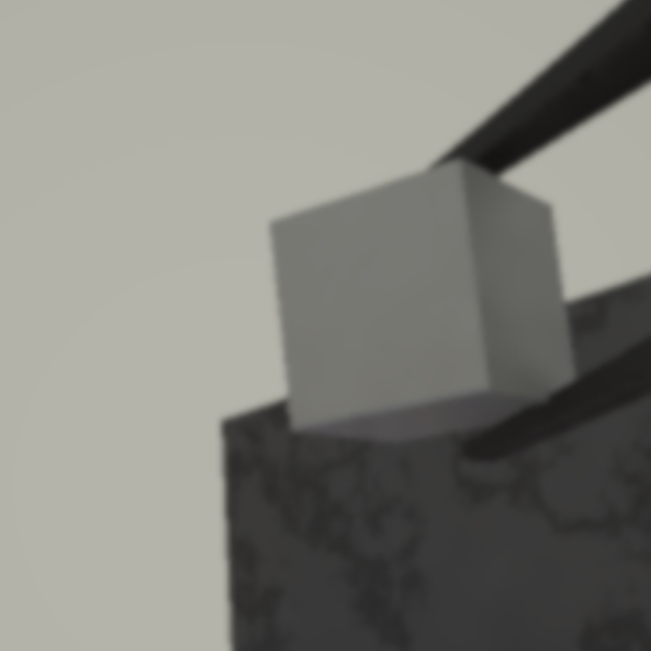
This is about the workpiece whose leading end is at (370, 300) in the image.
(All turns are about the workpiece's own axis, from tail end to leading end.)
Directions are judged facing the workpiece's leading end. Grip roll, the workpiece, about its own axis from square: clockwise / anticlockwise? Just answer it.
Clockwise
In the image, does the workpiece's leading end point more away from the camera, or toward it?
Toward
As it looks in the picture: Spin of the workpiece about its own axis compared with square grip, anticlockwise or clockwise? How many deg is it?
18° clockwise
